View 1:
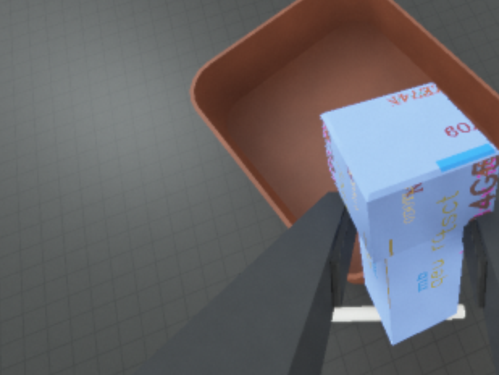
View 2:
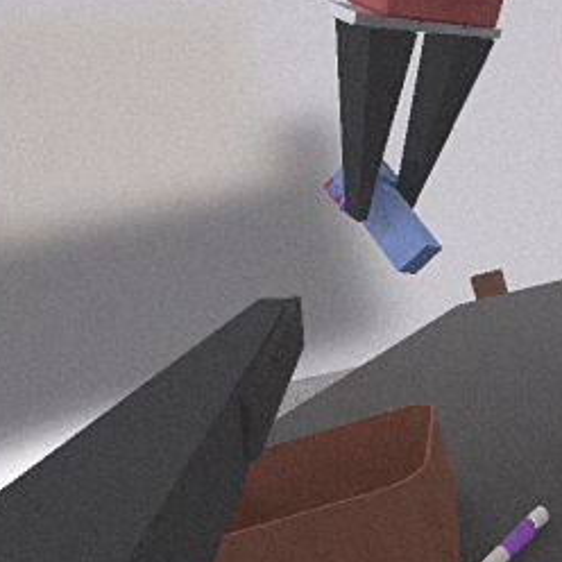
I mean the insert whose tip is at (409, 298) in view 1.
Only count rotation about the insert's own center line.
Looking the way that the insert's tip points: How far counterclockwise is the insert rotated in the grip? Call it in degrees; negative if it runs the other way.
26
